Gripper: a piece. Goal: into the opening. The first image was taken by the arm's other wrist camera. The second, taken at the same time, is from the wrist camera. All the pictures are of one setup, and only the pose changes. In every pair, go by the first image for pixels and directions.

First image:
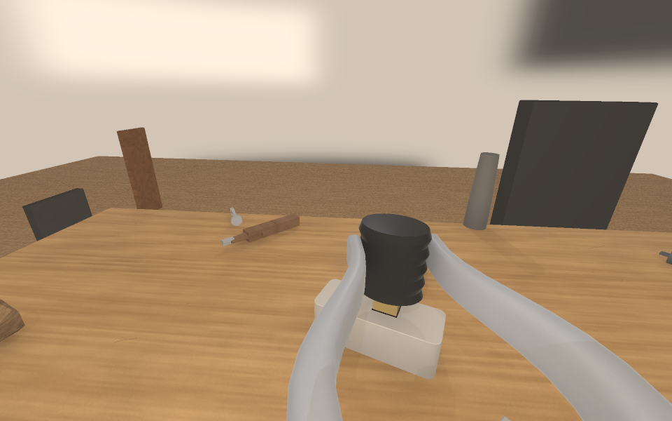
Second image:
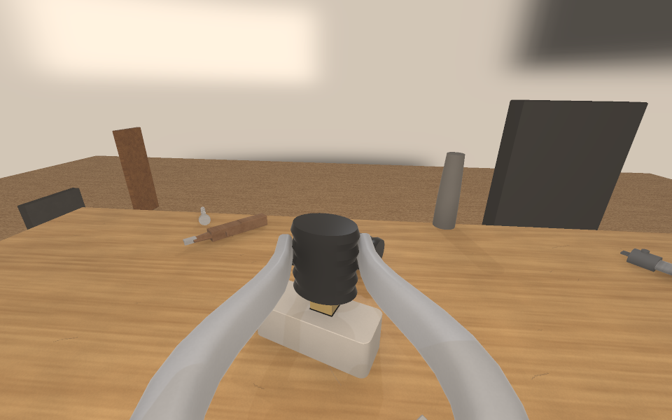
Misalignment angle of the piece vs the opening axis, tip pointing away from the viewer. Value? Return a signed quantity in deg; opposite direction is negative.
0

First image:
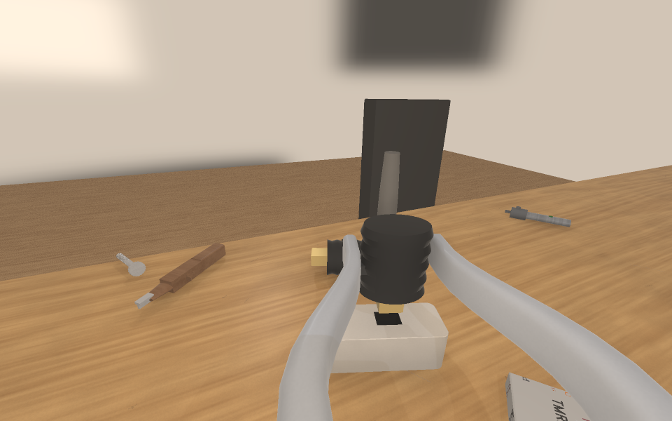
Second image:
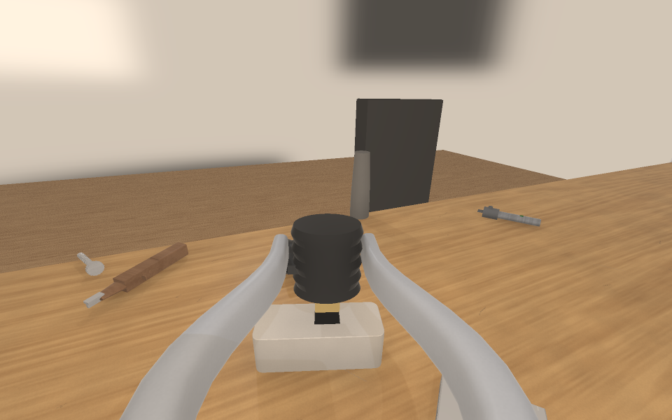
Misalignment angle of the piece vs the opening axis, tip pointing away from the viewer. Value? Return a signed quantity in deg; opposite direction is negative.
0

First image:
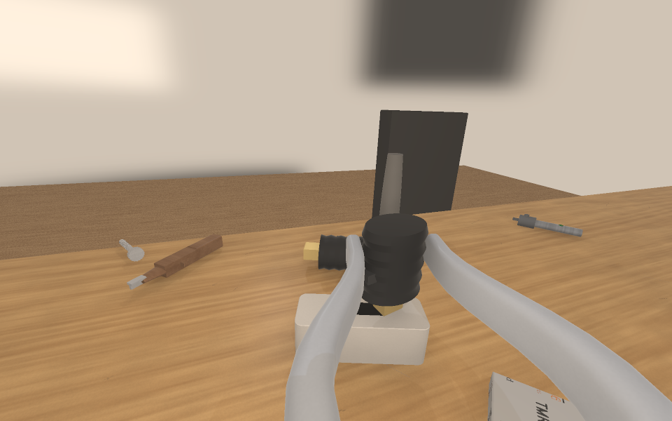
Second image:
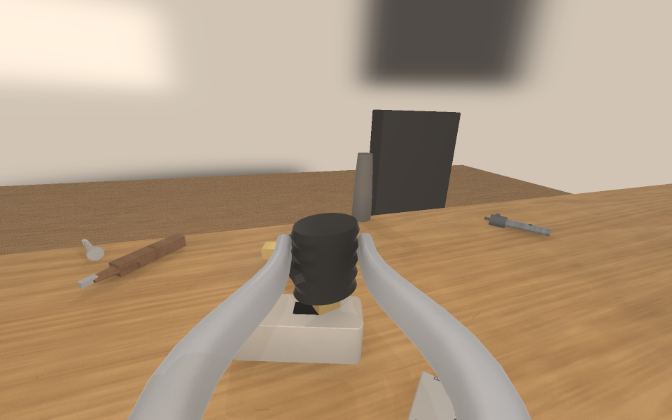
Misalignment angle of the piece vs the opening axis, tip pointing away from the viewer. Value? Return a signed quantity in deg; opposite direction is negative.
2

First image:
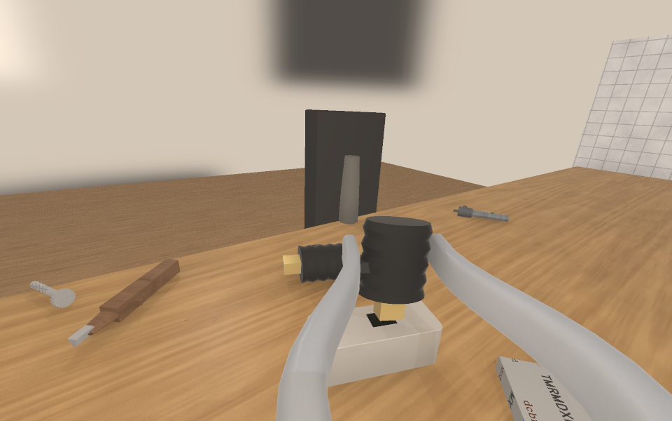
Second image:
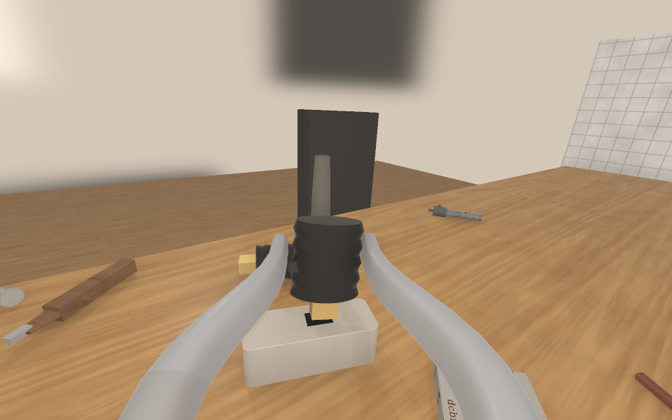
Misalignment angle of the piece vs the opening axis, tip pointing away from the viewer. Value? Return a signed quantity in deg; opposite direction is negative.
-11
